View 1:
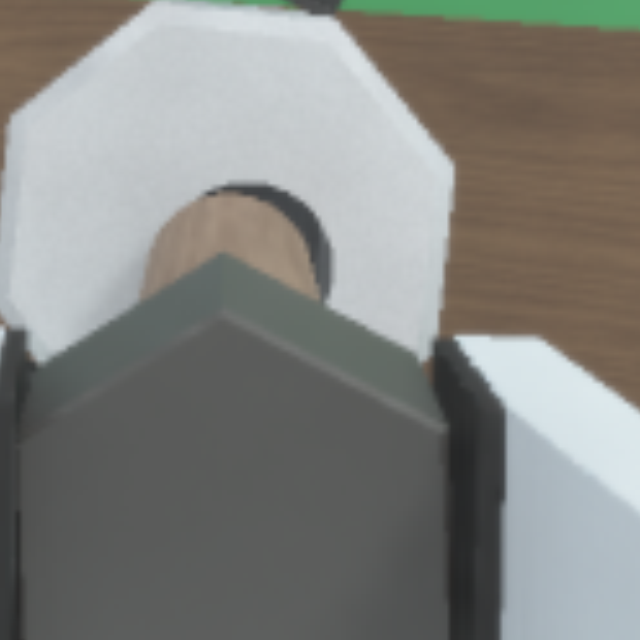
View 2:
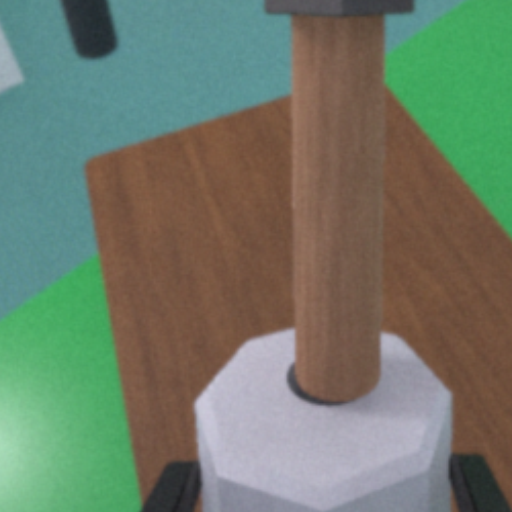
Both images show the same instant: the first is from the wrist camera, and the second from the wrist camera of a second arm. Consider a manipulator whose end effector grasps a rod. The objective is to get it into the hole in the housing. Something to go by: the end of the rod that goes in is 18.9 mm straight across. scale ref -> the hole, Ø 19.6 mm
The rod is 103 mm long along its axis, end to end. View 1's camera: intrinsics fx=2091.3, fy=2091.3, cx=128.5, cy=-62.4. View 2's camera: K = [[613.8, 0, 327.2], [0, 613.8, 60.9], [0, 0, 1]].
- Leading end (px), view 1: (228, 277)
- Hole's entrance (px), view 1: (248, 267)
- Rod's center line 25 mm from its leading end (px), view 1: (229, 320)
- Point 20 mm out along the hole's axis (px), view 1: (251, 295)
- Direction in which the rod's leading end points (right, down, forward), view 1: [0.04, -0.02, 1.00]
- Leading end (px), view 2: (337, 371)
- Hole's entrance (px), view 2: (330, 374)
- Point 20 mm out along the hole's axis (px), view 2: (327, 292)
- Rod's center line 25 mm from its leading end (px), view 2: (338, 266)
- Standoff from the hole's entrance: 1.9 mm
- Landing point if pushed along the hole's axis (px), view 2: (338, 379)
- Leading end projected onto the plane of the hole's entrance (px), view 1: (228, 274)

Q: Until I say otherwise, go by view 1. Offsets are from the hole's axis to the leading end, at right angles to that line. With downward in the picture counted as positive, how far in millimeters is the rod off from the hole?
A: +0.8 mm

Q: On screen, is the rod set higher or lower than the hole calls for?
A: lower

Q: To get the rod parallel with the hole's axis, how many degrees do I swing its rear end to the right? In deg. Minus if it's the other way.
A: 0.3

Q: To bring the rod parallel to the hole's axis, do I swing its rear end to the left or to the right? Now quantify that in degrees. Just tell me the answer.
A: Right, 0.3°

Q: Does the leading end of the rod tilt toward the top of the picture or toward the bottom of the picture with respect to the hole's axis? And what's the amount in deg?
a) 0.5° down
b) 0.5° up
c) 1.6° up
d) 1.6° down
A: c
